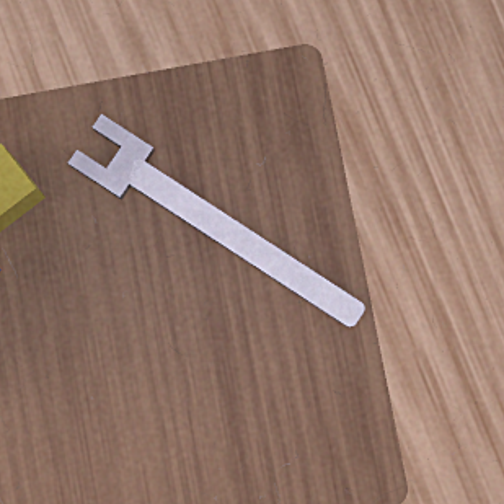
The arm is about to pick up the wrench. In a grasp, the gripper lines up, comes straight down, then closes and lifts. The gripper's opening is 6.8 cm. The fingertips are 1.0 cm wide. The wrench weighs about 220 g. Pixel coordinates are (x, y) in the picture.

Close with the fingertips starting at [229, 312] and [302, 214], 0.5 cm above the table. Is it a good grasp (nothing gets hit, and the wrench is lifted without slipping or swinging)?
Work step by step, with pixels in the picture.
Way in: clear.
The fingers overlap it by 0.4 cm from their tips.
Width at the pads: 1.5 cm
Once gripped, the pads press on it head-on.
Weight: about 220 g
Center of mass: [208, 220], 4.0 cm horizontally from the middle of where it's gripped
The pads can hold that.
Answer: Yes
